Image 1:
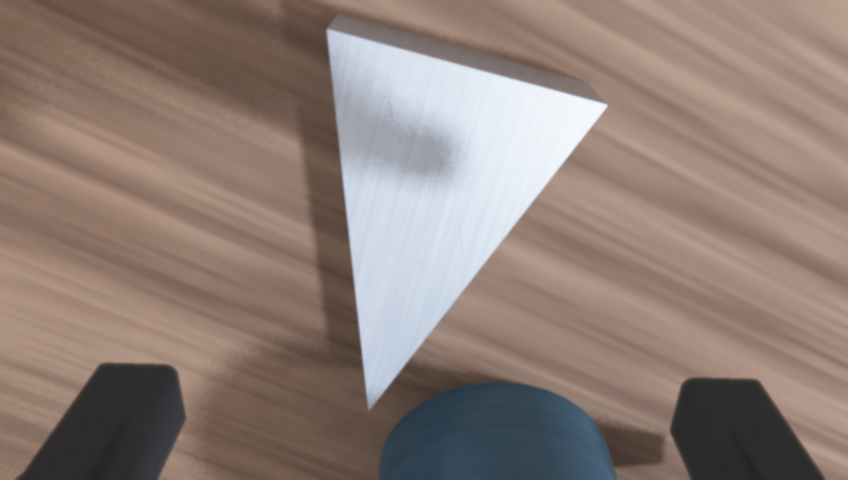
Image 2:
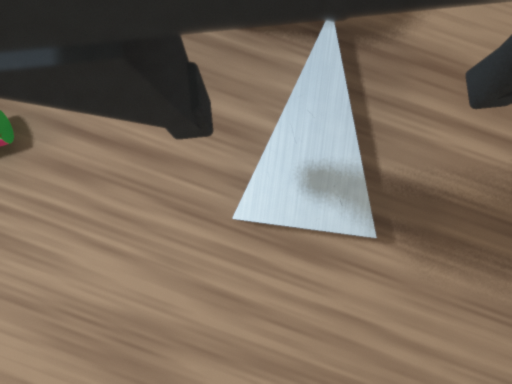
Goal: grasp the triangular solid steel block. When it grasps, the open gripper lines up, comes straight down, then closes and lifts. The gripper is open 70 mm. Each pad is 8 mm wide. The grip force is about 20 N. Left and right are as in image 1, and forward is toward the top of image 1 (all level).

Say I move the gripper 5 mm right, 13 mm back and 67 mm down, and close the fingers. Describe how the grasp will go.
It's held firmly, and lifts cleanly.

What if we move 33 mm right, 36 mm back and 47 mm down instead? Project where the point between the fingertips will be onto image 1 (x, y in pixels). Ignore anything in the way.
[572, 384]

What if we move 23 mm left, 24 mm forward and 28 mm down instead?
[288, 171]

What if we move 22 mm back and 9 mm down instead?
[428, 463]

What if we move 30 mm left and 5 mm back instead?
[222, 425]

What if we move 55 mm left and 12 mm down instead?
[82, 346]

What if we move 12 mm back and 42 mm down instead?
[429, 306]

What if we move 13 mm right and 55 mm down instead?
[490, 227]
